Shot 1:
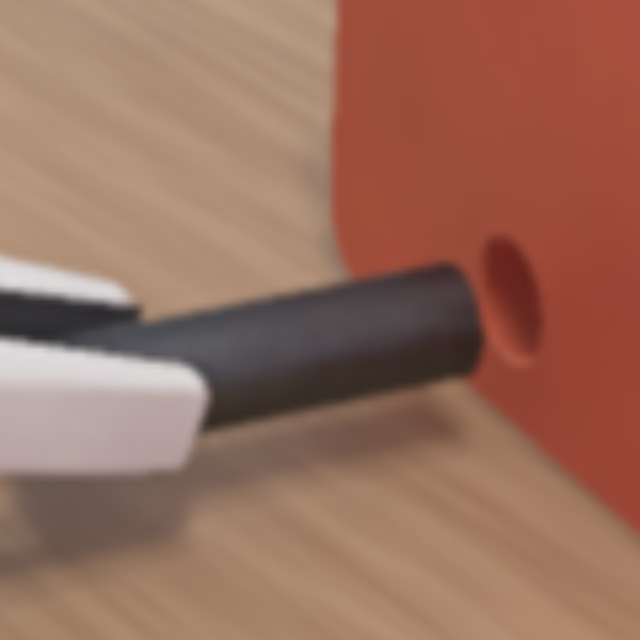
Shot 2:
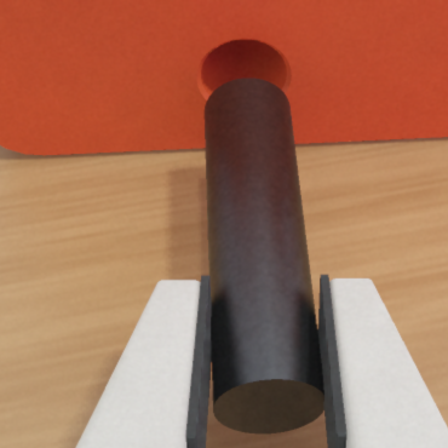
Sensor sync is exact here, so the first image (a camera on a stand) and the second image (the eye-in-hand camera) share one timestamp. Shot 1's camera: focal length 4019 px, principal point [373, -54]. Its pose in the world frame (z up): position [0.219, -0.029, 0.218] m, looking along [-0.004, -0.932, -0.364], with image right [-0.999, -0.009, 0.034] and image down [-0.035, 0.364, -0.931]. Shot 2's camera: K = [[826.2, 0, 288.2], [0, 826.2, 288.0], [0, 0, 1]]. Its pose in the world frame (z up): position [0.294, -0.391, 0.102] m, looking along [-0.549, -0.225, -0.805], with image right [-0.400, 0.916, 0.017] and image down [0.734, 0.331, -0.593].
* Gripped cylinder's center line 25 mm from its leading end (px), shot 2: [256, 235]

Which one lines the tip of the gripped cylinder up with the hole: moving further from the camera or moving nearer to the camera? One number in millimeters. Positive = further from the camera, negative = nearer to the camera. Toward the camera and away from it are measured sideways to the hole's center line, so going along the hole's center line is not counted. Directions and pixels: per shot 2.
-1
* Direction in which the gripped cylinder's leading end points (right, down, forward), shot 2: [-0.08, -0.80, 0.59]
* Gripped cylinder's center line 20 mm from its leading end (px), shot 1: [296, 352]
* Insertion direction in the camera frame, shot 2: [-0.08, -0.80, 0.59]
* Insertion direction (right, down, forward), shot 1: [0.88, -0.14, 0.45]
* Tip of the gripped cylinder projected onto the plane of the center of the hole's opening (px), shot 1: [509, 308]
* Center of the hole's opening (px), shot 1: [509, 299]
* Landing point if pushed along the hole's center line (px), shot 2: [245, 82]
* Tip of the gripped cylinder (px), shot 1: [455, 319]
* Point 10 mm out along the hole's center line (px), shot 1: [431, 316]
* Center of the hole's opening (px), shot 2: [244, 78]

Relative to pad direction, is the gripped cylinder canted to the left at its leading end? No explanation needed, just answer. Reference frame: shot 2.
Yes
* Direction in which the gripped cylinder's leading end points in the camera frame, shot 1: [0.88, -0.14, 0.45]
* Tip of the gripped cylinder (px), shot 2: [247, 112]
